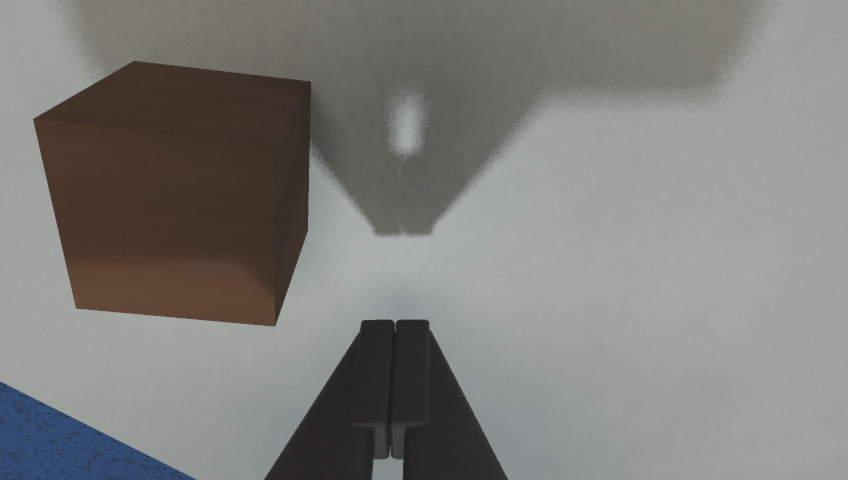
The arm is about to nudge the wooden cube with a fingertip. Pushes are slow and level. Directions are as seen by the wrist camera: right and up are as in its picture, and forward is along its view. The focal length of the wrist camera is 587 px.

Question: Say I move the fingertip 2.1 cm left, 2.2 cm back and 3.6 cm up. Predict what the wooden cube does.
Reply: It slides, and turns counterclockwise by about 25° (seen from above).
